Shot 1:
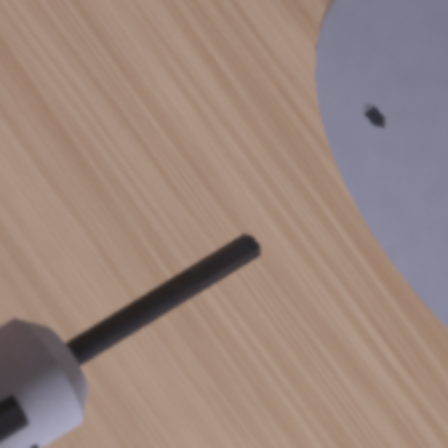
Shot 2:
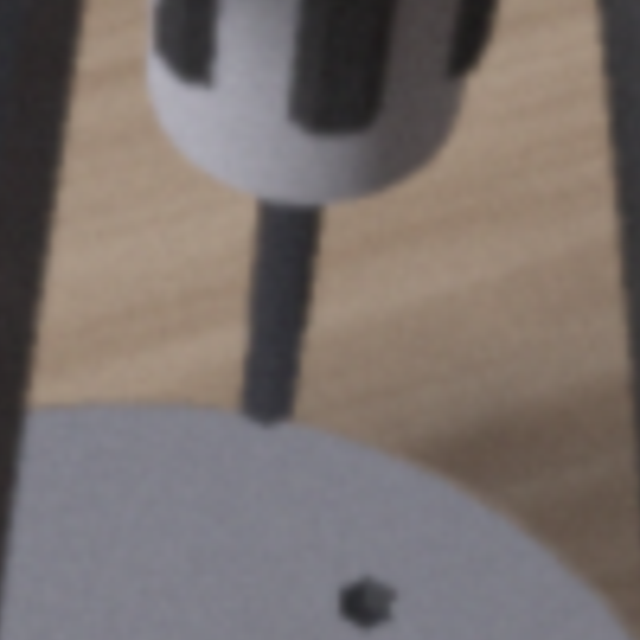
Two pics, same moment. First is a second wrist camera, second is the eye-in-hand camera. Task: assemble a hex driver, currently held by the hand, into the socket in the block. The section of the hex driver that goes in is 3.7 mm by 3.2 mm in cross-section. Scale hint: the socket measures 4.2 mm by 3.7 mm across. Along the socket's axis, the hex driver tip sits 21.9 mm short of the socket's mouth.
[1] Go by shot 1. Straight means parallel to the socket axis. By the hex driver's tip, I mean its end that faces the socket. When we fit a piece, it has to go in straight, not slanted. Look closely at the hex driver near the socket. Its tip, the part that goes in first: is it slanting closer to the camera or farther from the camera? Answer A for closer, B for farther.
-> B
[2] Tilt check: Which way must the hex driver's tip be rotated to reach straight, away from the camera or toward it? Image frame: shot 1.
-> The tip must be rotated 2.7° toward the camera.
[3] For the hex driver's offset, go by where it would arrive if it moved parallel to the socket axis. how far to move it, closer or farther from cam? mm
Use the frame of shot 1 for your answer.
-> closer, 5 mm
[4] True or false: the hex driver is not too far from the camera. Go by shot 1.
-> False
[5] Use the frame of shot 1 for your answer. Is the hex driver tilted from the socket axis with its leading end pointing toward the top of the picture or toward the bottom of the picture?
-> down
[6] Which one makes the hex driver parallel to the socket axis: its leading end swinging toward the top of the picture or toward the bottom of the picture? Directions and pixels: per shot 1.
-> up
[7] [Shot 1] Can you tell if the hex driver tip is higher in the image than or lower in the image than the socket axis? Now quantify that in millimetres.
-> 5 mm lower
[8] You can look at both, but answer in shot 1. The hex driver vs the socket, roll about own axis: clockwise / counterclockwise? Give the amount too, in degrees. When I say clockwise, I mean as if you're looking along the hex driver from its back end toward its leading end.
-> Hard to tell from this view: somewhere between 6.0 degrees clockwise and 24.0 degrees counterclockwise. I'd look again from closer, or from another side.
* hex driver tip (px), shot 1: (253, 243)
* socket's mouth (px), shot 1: (374, 115)
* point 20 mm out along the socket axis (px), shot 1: (252, 198)
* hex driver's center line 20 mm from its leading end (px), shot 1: (130, 319)
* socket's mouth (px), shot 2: (367, 603)
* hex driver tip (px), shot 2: (267, 404)
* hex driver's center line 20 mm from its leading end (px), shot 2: (289, 221)
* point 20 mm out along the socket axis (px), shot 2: (375, 450)
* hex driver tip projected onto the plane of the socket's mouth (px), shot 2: (268, 575)
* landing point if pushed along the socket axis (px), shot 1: (384, 154)
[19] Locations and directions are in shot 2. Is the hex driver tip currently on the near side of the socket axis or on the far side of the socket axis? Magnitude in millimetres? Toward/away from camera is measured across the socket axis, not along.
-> 2 mm to the far side
